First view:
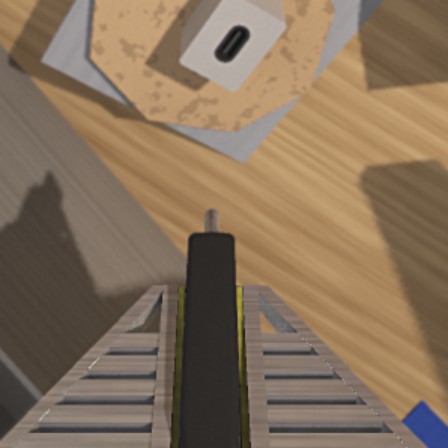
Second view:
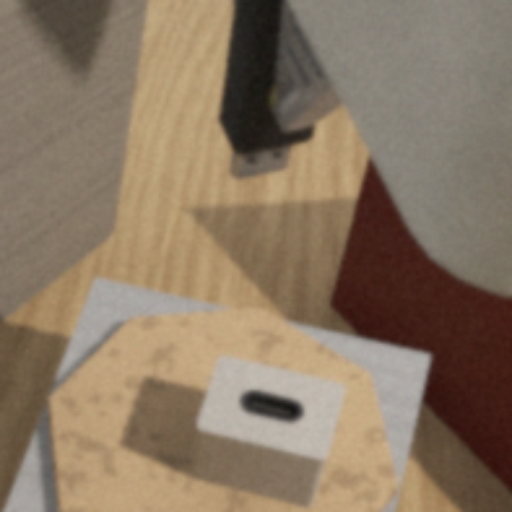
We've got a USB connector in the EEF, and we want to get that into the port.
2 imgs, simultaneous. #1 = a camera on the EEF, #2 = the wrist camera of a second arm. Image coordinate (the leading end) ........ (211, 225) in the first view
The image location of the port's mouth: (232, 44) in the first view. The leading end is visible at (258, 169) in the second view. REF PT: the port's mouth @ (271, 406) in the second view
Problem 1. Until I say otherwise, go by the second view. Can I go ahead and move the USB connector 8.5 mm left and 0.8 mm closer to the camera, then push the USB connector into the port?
No. That move goes the wrong way. Turn the USB connector 33° clockwise, as seen from its back end. Move the USB connector 8.5 mm right and 0.8 mm closer to the camera. Then guide it straight in.

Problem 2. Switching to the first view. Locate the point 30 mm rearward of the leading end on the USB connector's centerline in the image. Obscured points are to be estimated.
(210, 379)

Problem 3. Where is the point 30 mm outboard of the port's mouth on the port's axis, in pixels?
(235, 120)

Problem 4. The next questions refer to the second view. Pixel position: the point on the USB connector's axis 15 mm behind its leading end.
(273, 82)

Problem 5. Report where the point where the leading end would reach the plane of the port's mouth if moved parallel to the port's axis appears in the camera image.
(221, 394)

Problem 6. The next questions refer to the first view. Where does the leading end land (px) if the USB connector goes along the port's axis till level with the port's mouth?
(212, 70)
